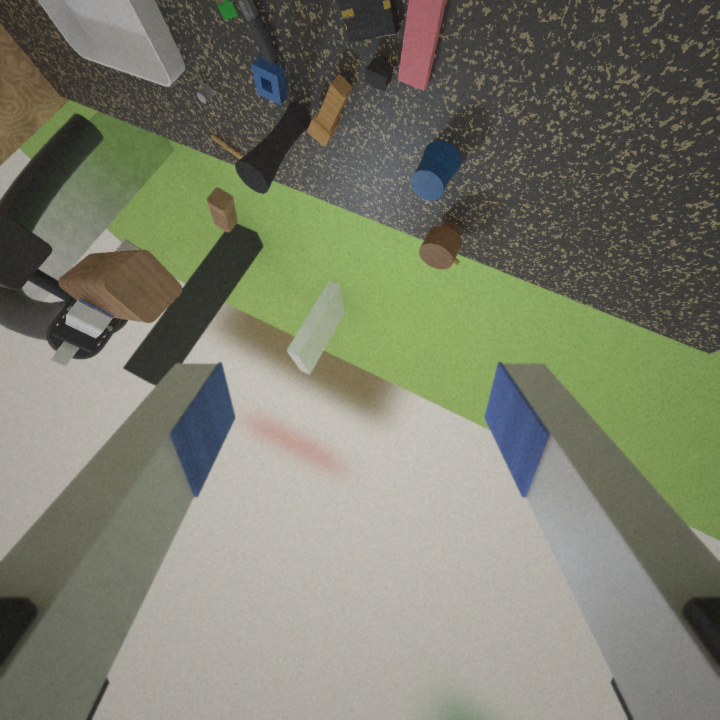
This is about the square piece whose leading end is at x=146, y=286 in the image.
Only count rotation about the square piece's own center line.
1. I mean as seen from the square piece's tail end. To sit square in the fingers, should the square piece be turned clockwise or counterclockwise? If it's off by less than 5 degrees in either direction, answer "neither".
Clockwise

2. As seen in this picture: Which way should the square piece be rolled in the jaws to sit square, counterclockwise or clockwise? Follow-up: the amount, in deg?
10 degrees counterclockwise

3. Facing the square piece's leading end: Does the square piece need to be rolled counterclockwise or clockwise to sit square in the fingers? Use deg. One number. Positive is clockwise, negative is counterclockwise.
-10
